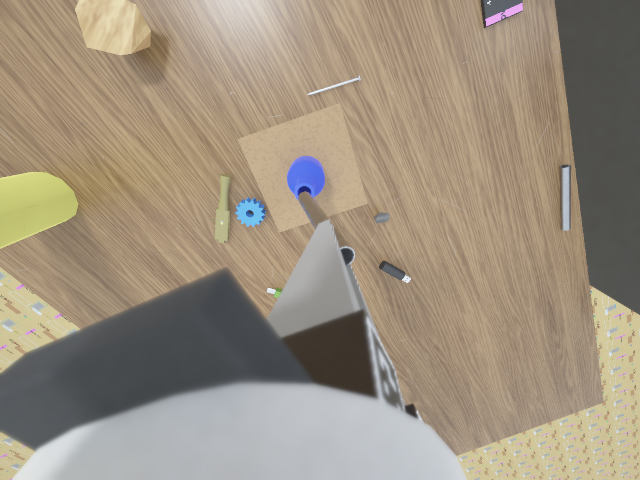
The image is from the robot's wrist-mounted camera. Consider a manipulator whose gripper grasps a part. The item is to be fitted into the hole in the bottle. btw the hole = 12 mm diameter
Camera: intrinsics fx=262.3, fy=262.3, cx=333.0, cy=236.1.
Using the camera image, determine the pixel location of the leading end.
(305, 198)

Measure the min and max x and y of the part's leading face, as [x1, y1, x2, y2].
[298, 191, 311, 205]

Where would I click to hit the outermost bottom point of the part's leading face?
(305, 205)

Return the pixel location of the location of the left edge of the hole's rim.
(297, 193)

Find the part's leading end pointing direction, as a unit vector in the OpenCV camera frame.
[-0.29, -0.42, 0.86]

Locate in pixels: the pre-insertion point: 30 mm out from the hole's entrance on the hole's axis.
(303, 203)

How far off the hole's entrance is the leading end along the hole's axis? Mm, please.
Can't tell exactly when looking along the axis: about 20 to 43 mm. A side view would settle it.

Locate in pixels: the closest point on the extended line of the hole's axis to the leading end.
(303, 203)

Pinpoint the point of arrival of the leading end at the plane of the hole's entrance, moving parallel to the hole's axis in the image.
(306, 188)

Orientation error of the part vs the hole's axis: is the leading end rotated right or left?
left

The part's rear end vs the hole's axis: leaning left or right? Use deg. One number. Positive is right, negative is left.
12.8

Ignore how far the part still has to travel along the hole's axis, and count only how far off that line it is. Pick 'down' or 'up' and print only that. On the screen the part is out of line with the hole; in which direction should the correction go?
down

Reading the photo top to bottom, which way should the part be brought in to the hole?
Toward the bottom

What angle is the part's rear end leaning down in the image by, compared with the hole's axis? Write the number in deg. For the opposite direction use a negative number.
1.6
